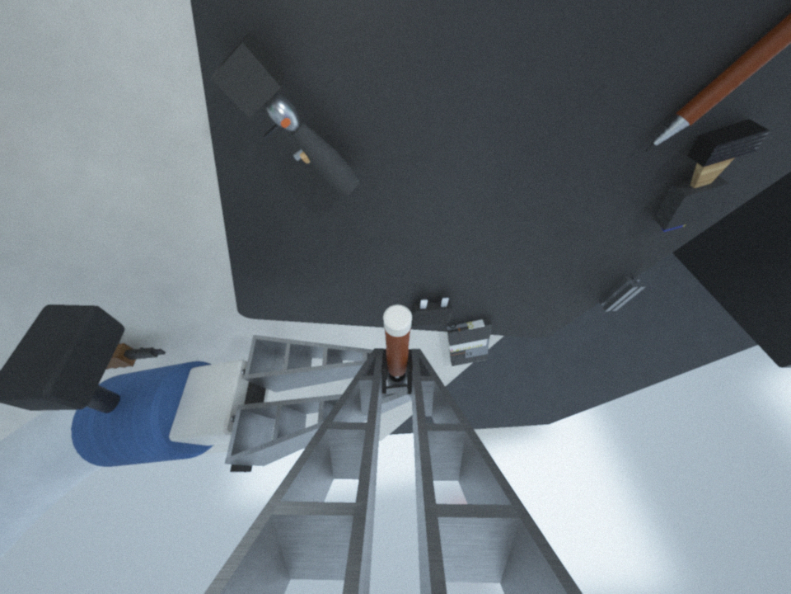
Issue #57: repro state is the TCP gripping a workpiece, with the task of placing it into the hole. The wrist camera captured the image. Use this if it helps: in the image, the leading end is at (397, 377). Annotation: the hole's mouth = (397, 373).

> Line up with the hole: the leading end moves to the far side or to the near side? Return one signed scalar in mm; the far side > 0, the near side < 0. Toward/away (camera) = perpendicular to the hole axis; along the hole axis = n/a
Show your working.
Leading end at (397, 377), hole at (397, 373)
Gap along the axis ≈ 8.1 mm
Pushed straight in, it lands at (397, 381)
Its miss has a component of 7.4 px to the near side
Scale that way ≈ 1.47 px/mm
Offset = 7.4 / 1.47 = 5.0 mm
So: 5.0
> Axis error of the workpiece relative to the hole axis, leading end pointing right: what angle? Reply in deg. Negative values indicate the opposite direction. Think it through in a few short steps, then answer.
Leading end at (397, 377)
50 mm back along its center line: (397, 349)
If it were straight, that would be at (396, 348)
The difference has a component of 0.3 px right
At about 1.99 px/mm, that's 0.3 / 1.99 = 0.2 mm
Its tail end leans asin(0.2 / 50) = 0° that way
So: 0
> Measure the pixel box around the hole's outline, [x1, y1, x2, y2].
[388, 365, 405, 382]
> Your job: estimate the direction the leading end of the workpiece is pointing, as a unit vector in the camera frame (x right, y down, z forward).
[0.00, 0.52, 0.86]
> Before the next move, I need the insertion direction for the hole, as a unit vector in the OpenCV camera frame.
[0.00, 0.53, 0.85]
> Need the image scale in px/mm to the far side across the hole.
1.5
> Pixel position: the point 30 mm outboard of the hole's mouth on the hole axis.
(397, 358)
